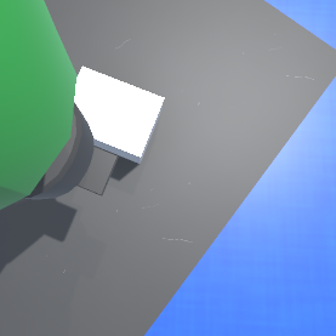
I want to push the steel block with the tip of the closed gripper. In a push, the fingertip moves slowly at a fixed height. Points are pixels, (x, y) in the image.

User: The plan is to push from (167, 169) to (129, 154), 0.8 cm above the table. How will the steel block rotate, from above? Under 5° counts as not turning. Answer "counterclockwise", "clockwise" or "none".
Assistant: clockwise
